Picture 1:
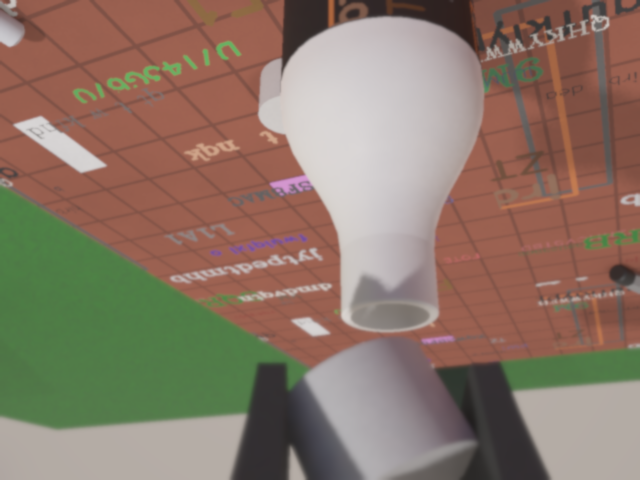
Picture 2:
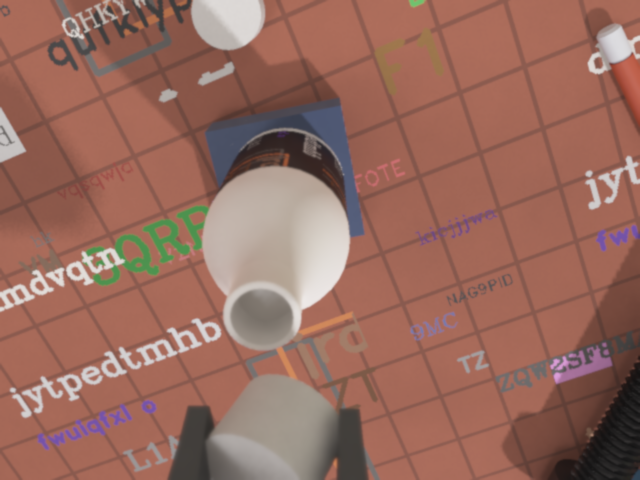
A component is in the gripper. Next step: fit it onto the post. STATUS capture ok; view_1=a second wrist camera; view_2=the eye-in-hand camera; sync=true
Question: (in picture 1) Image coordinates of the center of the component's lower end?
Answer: (350, 384)
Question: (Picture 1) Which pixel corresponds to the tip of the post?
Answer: (389, 317)
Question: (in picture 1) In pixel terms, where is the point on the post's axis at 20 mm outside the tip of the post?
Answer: (395, 448)
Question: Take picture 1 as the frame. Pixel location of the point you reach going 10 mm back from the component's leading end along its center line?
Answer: (386, 451)
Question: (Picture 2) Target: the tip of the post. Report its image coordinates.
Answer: (261, 317)
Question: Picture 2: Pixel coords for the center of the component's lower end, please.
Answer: (293, 416)
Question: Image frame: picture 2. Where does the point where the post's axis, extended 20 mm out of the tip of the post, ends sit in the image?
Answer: (251, 373)
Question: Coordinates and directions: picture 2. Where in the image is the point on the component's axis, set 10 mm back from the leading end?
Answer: (267, 457)
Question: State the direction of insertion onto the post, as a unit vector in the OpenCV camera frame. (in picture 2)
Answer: [0.01, -0.36, 0.93]
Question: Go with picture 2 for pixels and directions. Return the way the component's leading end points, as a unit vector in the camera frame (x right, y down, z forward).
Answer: [0.42, -0.51, 0.75]
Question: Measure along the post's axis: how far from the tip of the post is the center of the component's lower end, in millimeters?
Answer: 14 mm
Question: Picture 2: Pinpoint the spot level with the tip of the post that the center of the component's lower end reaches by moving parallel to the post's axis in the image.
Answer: (296, 375)
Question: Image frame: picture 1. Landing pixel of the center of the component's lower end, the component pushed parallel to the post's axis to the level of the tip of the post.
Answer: (349, 286)
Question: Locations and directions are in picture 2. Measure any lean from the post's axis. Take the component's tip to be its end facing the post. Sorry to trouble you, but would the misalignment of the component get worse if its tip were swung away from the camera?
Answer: No
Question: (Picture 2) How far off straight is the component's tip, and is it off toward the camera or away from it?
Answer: 16°, toward the camera
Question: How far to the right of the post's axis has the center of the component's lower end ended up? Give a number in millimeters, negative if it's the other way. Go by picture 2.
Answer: +8
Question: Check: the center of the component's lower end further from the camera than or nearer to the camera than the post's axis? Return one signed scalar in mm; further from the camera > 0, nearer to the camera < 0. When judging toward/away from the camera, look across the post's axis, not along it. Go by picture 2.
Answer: +12
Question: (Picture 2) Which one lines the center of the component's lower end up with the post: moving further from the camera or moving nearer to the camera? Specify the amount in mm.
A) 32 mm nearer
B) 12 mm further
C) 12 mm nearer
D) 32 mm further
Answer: C
